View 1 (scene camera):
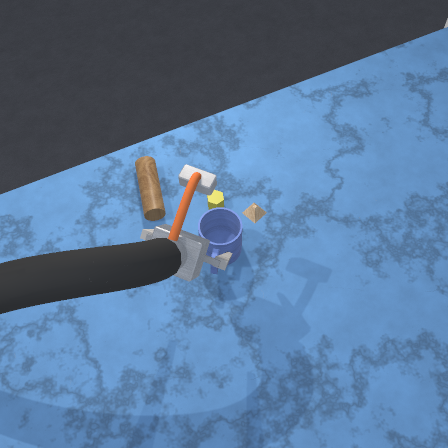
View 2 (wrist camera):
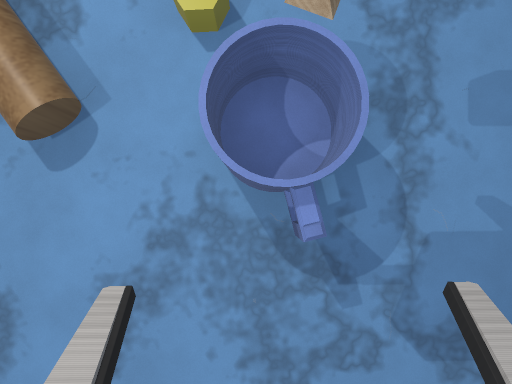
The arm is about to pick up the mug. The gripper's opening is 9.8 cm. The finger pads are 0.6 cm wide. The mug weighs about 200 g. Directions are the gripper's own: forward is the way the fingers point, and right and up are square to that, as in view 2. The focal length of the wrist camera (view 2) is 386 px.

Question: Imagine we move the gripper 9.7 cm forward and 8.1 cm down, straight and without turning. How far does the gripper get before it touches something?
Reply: All the way

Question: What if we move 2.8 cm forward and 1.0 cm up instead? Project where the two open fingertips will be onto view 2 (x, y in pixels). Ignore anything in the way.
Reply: (148, 208) and (421, 205)

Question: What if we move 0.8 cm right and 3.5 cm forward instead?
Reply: (176, 216) and (429, 213)

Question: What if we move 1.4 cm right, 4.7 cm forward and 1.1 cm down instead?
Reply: (197, 216) and (426, 213)

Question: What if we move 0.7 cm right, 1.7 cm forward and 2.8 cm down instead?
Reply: (178, 299) and (424, 296)

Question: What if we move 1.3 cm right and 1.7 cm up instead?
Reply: (167, 252) and (506, 248)

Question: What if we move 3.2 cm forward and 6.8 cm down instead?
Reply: (178, 323) and (378, 321)

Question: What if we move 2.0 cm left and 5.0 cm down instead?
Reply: (109, 369) and (356, 366)

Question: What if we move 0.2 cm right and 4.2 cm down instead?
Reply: (161, 358) and (417, 355)
